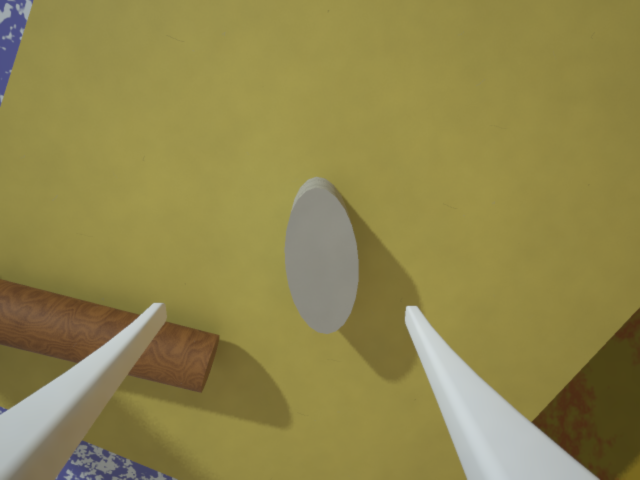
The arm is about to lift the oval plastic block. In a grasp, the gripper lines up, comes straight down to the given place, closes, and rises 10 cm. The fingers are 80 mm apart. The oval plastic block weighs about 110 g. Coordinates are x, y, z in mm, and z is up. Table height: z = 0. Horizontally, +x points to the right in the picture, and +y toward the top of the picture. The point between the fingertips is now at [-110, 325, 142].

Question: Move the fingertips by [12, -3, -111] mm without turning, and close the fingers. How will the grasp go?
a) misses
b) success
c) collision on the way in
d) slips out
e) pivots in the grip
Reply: b

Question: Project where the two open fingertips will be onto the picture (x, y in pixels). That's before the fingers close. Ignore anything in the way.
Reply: [253, 225] and [385, 227]

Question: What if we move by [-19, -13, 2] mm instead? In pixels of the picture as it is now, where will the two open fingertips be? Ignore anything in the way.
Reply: [112, 346] and [348, 349]

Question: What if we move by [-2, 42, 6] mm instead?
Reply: [134, 189] and [413, 193]

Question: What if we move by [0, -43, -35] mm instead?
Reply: [206, 357] and [382, 358]

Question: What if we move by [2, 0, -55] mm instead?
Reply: [213, 253] and [384, 255]

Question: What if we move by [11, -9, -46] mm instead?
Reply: [231, 279] and [407, 281]

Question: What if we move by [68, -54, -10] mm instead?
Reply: [360, 417] and [558, 419]

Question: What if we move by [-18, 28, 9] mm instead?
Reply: [78, 239] and [355, 243]

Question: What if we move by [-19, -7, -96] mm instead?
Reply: [196, 239] and [336, 241]
